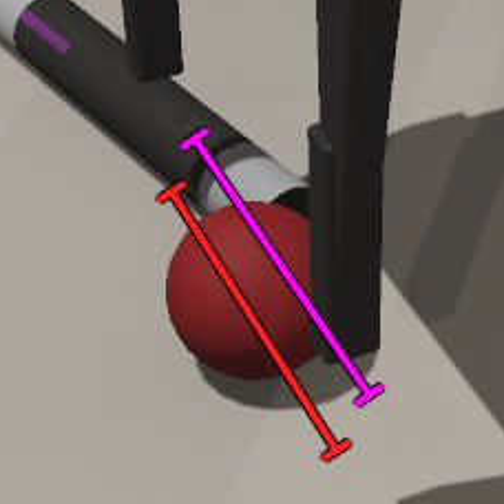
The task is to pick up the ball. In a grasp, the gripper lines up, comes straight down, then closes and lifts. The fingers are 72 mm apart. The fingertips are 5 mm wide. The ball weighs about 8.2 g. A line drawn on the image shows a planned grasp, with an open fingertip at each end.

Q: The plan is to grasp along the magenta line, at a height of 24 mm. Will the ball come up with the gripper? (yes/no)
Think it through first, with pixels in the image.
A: Open fingertips: [194, 138] and [369, 395]
Way in: clear.
The fingers overlap it by 5 mm from their tips.
They meet a corner or a slope.
That's too steep for friction to hold.
Answer: no
